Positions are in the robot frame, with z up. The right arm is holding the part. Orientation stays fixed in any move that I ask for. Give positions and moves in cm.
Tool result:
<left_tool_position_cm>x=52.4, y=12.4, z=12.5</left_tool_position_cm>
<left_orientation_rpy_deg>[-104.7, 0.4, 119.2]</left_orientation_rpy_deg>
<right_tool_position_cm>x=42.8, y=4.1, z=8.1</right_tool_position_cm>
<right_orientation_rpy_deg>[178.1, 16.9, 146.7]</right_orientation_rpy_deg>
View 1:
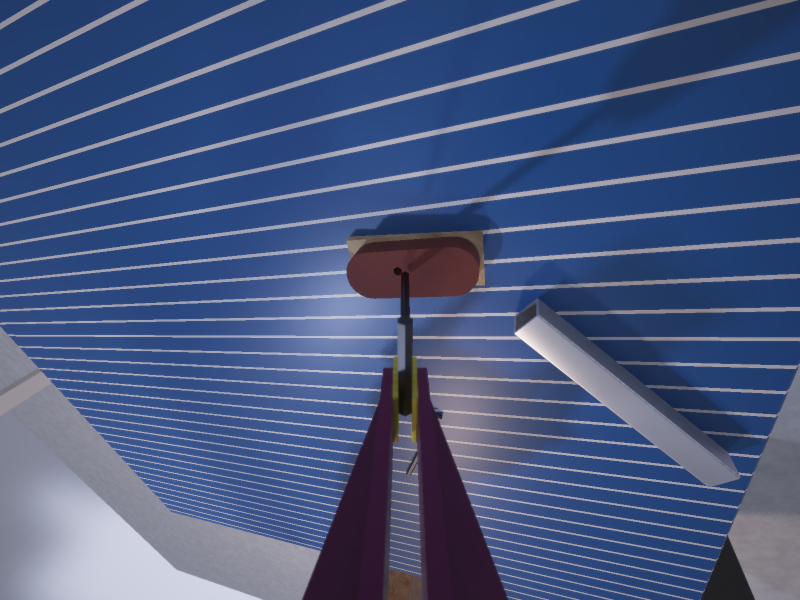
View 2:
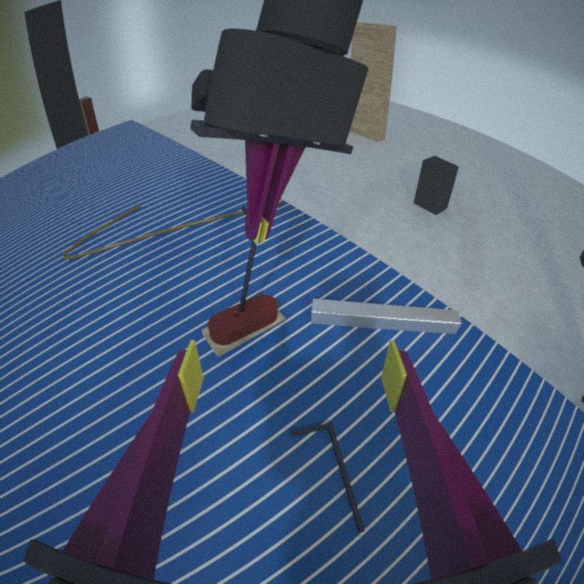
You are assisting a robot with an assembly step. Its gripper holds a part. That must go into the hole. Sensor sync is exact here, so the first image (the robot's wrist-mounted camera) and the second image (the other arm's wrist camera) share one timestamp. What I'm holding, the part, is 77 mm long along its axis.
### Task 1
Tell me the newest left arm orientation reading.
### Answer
[-104.7, 0.4, 119.2]
